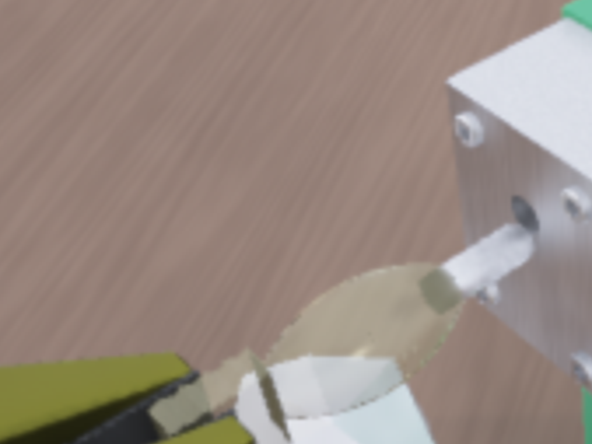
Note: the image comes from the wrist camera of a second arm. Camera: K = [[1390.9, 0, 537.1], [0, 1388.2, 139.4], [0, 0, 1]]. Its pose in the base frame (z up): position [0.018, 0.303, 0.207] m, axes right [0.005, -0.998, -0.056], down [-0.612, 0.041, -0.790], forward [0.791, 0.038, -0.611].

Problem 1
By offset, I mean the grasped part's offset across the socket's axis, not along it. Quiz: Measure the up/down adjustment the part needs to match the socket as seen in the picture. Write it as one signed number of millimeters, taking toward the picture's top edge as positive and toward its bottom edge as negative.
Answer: +3 mm

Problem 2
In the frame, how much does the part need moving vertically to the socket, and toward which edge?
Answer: 3 mm, toward the top edge
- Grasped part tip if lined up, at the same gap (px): (523, 215)
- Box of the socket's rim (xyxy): [511, 195, 539, 234]
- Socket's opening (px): (525, 214)

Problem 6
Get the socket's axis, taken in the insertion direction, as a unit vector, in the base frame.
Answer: [0.65, -0.76, 0.00]

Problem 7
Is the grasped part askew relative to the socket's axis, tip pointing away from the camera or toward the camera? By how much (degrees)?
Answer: Toward, 2 deg

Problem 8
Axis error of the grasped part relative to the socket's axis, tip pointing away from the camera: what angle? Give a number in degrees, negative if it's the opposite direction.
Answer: -2

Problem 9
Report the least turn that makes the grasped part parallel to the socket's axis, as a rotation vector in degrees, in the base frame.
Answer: [2, 1, 1]
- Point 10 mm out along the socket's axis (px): (470, 247)
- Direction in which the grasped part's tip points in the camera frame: [0.77, -0.45, 0.46]
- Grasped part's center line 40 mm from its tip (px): (291, 384)

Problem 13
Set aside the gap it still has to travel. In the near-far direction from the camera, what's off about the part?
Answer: It's too far from the camera.

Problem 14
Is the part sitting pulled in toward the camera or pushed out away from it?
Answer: Pushed out away from the camera, 3 mm.
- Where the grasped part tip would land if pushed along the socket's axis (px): (525, 237)

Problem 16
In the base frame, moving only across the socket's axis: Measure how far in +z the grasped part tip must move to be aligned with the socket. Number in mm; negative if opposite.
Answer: 4
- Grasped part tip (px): (524, 237)
